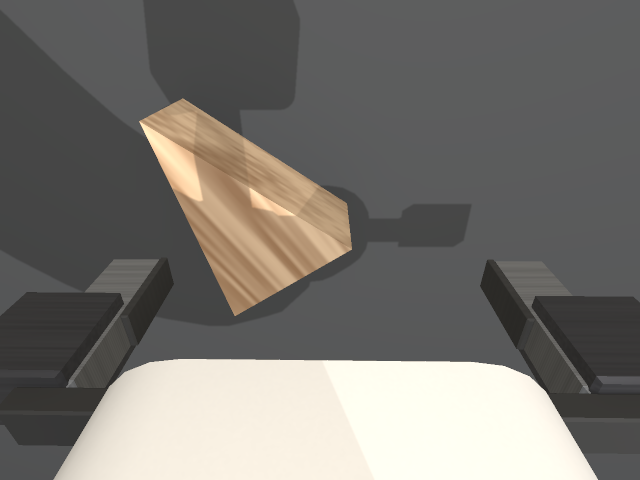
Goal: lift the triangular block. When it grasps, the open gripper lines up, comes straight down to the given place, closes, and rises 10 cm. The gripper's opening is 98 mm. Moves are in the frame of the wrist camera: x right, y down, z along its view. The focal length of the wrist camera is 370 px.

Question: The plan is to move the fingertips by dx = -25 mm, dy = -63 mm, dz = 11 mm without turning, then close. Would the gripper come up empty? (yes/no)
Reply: yes

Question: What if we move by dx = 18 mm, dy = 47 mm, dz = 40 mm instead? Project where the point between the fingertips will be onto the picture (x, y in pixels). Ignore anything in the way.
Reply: (367, 375)

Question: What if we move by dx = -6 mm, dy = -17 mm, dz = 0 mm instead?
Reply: (305, 218)

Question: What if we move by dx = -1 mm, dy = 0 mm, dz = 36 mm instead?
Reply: (321, 264)

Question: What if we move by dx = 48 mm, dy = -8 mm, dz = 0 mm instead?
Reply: (478, 245)

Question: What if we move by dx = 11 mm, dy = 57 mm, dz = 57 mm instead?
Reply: (346, 383)

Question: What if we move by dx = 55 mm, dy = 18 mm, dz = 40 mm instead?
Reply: (454, 306)

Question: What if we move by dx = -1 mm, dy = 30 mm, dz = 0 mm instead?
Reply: (322, 368)

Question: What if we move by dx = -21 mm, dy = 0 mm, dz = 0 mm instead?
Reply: (257, 271)
